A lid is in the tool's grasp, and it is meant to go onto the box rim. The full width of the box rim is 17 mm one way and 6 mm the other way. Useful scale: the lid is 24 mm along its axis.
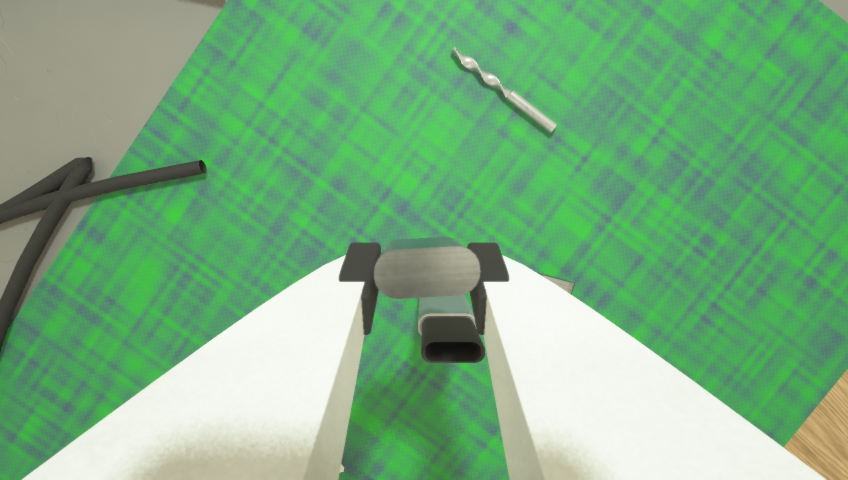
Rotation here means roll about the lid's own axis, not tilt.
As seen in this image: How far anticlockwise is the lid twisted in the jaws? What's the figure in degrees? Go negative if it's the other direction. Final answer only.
+3
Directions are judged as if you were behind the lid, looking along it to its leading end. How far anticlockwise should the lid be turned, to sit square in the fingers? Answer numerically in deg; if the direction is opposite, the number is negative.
-3
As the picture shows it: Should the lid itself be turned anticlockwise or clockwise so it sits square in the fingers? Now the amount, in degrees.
Clockwise, 3°
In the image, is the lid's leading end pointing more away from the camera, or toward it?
Away
